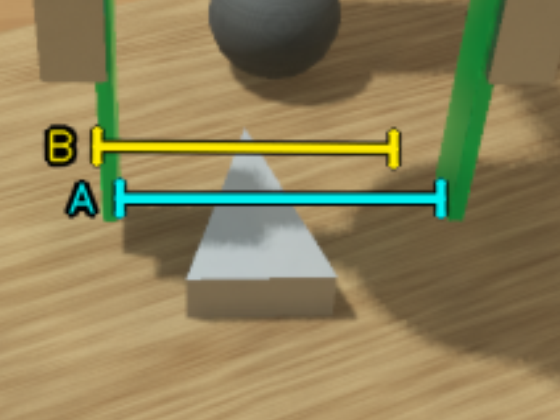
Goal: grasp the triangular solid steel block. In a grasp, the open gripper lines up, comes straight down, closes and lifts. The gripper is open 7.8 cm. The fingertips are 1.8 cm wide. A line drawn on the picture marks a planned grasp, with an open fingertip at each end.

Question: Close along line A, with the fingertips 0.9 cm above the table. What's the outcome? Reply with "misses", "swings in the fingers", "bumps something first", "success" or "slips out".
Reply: success
